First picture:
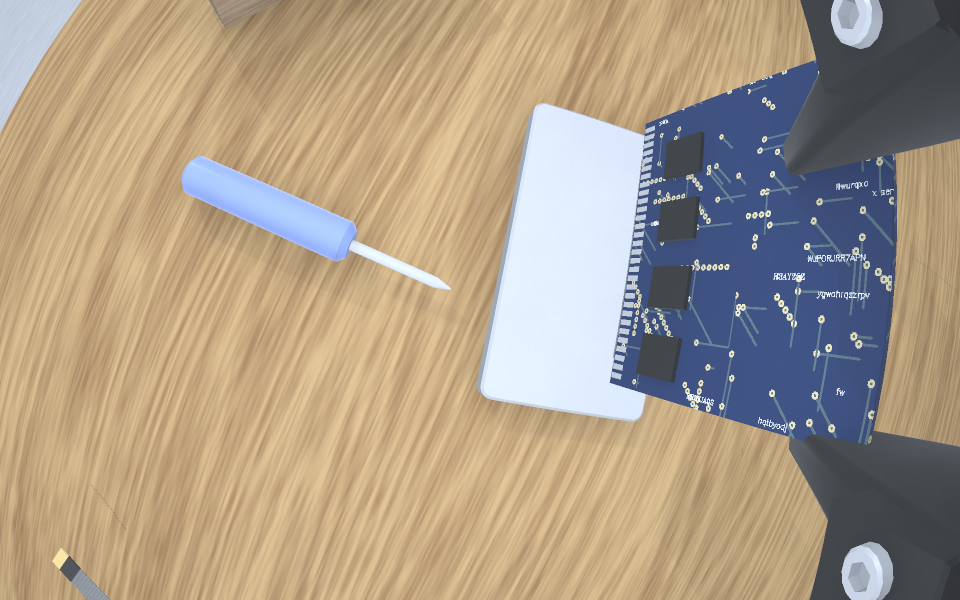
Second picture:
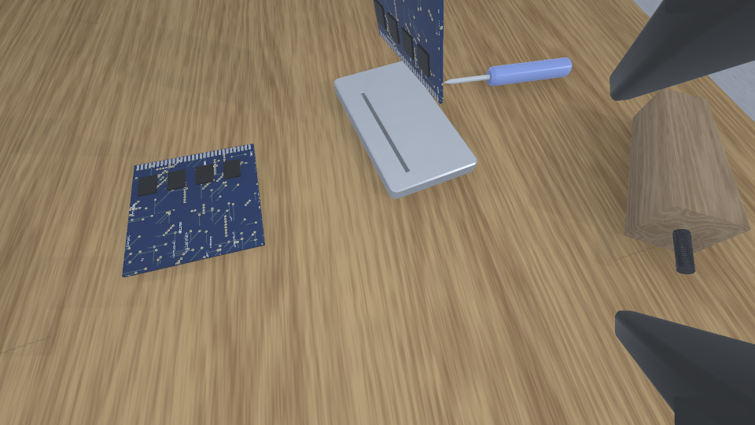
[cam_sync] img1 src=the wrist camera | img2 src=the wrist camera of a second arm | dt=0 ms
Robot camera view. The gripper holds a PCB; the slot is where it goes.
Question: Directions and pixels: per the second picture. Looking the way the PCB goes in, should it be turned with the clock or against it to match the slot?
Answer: With it

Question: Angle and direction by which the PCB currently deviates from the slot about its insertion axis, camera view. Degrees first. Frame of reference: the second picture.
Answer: 2° counterclockwise

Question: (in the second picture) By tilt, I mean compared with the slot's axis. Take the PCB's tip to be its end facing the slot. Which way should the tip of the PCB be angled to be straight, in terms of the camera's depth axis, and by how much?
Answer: Toward the camera, 3°

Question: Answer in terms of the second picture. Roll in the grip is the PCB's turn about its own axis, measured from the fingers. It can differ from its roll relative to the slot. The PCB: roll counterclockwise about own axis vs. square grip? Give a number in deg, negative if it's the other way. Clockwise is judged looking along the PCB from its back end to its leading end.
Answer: -11

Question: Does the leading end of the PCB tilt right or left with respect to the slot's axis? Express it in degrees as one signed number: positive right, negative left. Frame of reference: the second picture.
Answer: +12

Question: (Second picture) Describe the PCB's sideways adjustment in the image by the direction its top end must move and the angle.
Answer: Right, 12°

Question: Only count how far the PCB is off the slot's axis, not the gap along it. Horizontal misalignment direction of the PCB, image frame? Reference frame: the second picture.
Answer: right

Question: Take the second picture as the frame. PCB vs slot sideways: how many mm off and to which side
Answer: 9.8 mm, right

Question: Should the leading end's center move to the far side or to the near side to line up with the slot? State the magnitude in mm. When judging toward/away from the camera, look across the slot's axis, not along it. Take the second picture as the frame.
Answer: 13.7 mm to the near side
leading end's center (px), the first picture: (633, 248)
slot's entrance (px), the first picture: (633, 254)
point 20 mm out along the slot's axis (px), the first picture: (667, 243)
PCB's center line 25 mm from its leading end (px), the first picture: (713, 242)
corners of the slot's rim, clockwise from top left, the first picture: (642, 160), (647, 162), (620, 356), (613, 355)
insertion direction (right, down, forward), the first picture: [-0.17, 0.06, 0.98]
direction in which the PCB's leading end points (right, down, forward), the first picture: [-0.35, -0.04, 0.94]
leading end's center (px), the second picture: (408, 65)
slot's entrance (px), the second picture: (383, 128)
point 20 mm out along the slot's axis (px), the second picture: (385, 101)
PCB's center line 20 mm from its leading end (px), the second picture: (404, 27)
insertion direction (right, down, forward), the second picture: [-0.02, 0.48, 0.88]
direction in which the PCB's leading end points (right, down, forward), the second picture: [0.19, 0.45, 0.87]
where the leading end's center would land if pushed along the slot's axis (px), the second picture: (402, 112)
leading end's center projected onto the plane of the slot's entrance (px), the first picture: (584, 266)
